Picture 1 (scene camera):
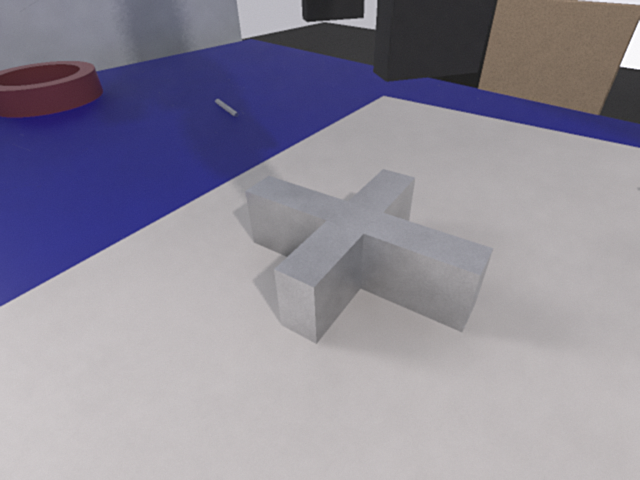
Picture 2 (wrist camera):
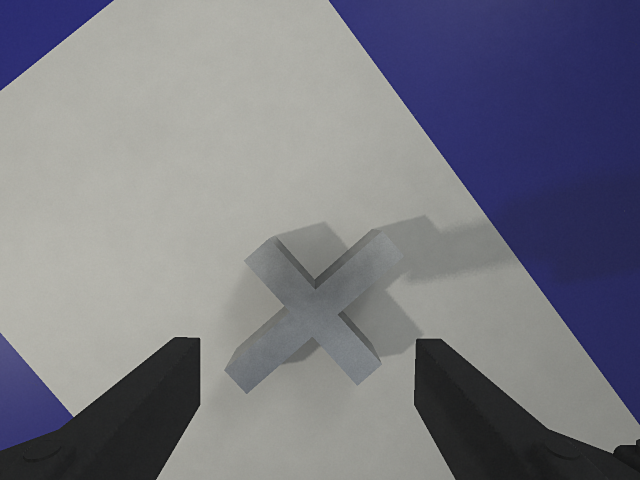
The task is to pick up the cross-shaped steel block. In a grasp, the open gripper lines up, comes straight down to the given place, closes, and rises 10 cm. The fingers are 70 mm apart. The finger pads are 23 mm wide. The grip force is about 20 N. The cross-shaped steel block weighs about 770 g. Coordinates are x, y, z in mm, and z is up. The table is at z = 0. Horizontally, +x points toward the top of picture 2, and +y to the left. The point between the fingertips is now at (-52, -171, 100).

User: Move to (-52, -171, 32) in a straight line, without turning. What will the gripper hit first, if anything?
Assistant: Nothing
